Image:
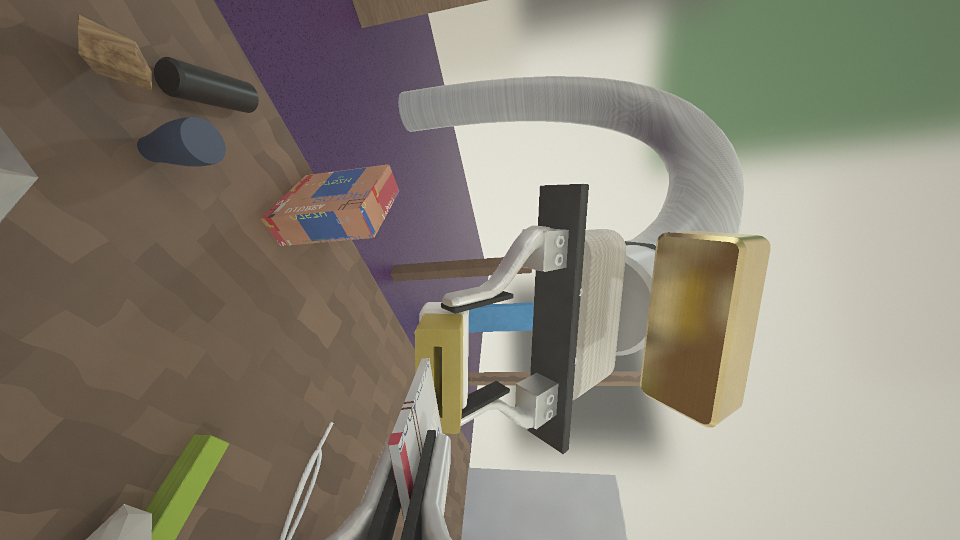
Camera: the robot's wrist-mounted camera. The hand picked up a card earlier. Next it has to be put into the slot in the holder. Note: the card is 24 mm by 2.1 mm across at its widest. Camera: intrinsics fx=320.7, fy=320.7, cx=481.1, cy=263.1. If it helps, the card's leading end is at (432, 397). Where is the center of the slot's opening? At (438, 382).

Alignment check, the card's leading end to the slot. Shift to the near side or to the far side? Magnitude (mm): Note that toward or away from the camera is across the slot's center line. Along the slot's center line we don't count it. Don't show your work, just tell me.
Far side, 2.5 mm
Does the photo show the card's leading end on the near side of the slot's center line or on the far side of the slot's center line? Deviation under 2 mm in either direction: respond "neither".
Near side
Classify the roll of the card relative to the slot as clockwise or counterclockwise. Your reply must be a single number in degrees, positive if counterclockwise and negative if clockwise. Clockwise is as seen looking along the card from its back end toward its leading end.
9
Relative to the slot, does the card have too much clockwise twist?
No.
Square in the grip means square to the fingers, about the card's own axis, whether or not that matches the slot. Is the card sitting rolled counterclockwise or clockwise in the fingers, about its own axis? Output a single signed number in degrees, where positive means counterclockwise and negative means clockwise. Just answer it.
9
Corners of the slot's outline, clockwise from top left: (433, 346), (442, 346), (442, 417), (434, 417)
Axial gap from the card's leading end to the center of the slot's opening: 11.8 mm
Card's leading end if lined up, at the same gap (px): (432, 405)
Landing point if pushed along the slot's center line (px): (438, 375)
